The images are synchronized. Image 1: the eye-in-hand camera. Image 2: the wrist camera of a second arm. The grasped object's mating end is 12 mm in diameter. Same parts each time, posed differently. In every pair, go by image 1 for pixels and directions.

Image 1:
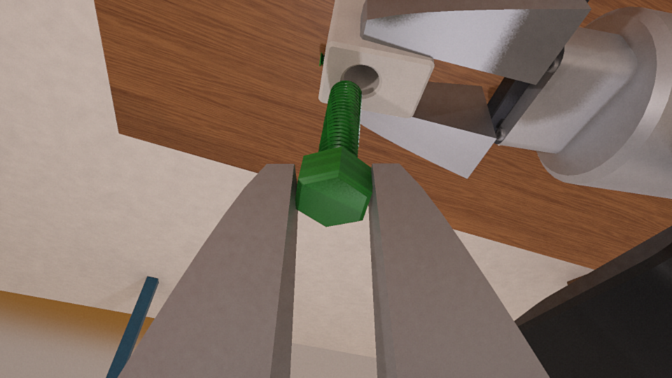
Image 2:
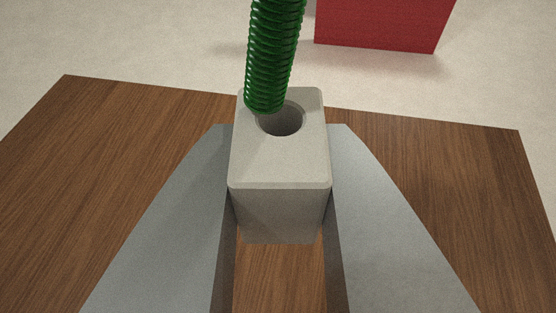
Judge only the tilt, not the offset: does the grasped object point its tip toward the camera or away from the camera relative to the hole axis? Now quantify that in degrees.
Away, 9°
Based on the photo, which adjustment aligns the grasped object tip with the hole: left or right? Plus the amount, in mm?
Right, 5.0 mm
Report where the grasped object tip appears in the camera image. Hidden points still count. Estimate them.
(345, 94)
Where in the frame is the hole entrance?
(361, 82)
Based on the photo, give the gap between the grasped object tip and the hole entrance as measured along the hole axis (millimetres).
2.0 mm

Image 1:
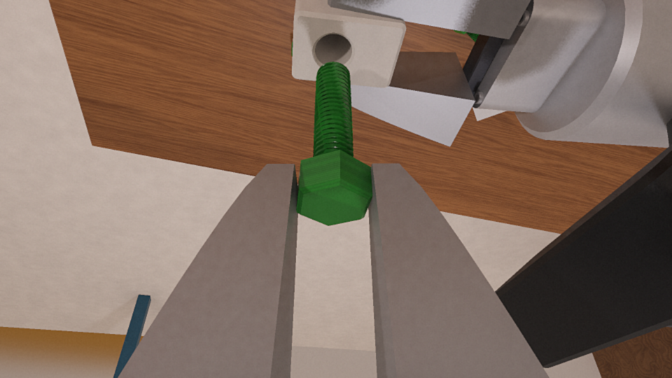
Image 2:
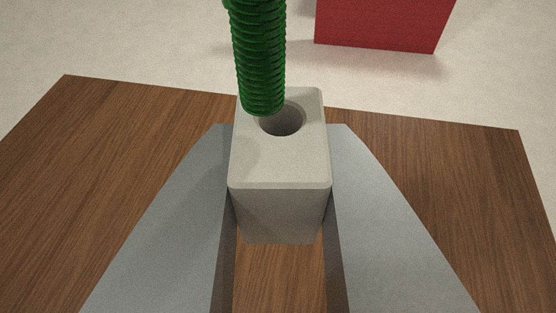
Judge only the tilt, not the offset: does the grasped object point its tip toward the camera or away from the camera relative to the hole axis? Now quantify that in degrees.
0°
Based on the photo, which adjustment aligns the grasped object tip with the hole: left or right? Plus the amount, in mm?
Right, 0.2 mm
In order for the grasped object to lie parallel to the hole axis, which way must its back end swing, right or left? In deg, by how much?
0°
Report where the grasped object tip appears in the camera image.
(333, 75)
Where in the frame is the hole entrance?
(333, 52)
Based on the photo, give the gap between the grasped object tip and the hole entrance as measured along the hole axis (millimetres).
6.2 mm

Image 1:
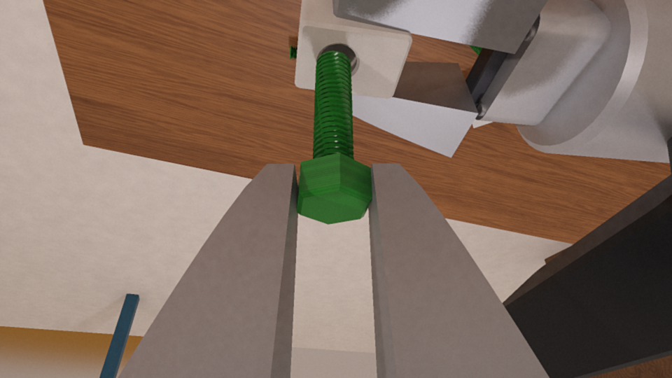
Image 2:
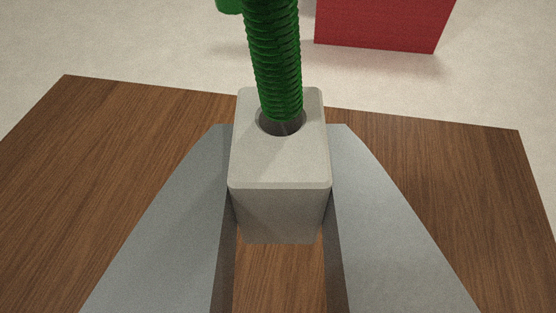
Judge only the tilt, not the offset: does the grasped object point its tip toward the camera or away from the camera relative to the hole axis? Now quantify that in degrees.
Toward, 6°
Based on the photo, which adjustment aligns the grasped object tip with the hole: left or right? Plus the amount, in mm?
Right, 1.6 mm
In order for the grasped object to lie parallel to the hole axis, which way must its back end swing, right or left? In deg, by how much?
0°
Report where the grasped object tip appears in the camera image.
(333, 64)
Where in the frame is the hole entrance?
(338, 62)
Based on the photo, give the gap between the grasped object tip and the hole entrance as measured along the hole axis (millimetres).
2.1 mm

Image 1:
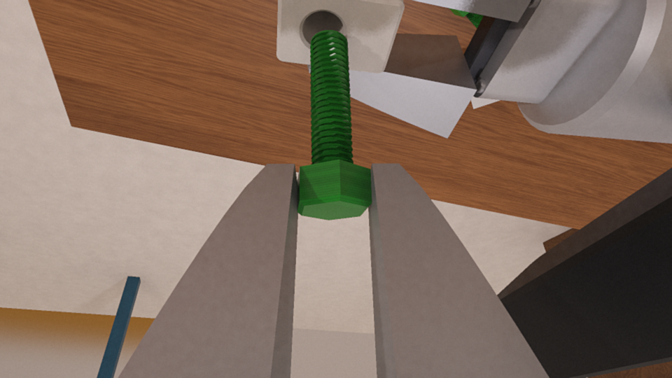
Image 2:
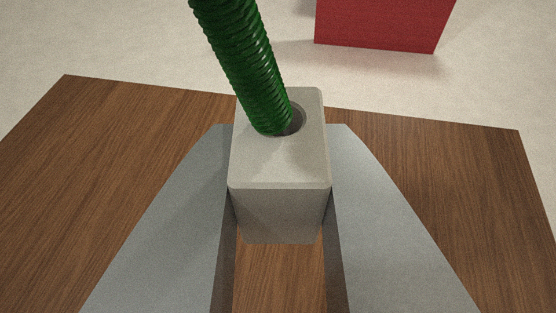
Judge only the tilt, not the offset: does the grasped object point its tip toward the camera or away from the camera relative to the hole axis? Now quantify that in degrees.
Toward, 15°
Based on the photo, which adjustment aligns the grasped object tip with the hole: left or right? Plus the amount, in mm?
Left, 1.9 mm
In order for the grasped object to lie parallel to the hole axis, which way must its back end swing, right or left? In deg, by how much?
Left, 2°
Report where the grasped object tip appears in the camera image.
(329, 42)
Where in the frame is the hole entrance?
(323, 32)
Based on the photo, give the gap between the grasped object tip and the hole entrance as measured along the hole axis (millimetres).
1.5 mm

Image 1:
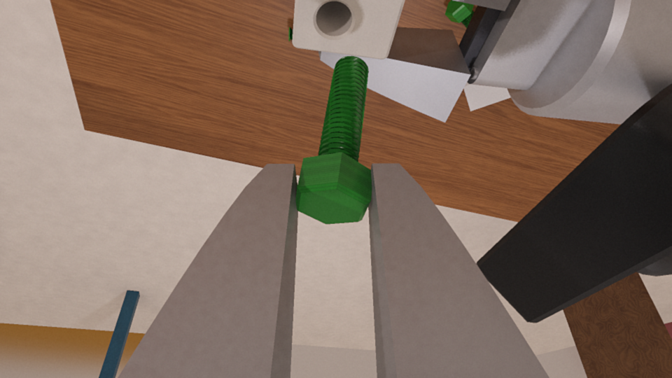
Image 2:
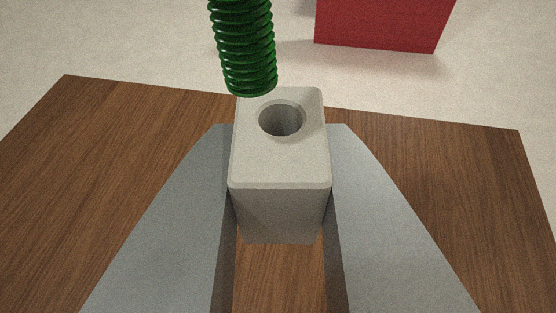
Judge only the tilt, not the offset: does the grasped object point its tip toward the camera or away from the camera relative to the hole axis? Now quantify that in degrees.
Toward, 3°
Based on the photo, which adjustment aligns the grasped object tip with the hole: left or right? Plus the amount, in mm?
Left, 5.5 mm
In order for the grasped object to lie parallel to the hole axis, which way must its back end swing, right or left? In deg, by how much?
Right, 7°
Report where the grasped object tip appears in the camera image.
(351, 69)
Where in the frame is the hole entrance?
(334, 20)
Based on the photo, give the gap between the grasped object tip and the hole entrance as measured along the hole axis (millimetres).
17.9 mm

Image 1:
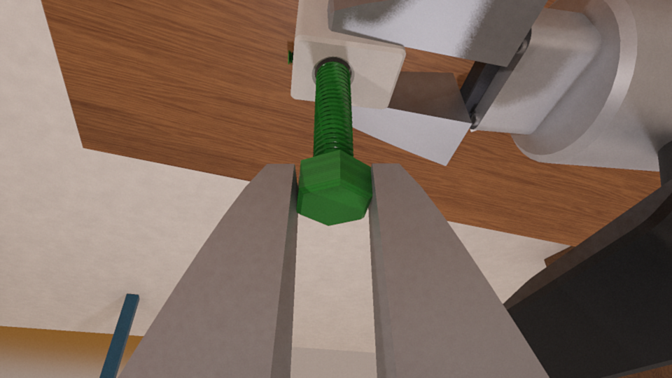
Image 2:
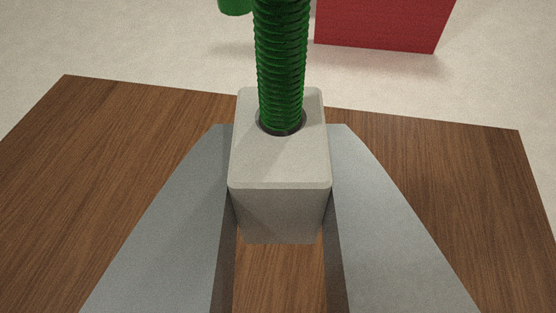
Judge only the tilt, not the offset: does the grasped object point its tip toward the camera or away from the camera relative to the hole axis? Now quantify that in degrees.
0°
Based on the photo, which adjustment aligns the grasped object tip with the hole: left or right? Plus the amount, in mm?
0.0 mm
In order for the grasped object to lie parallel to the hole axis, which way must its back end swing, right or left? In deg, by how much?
0°
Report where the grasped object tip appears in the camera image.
(333, 75)
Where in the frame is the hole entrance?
(333, 75)
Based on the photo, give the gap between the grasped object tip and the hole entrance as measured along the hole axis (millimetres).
0.1 mm
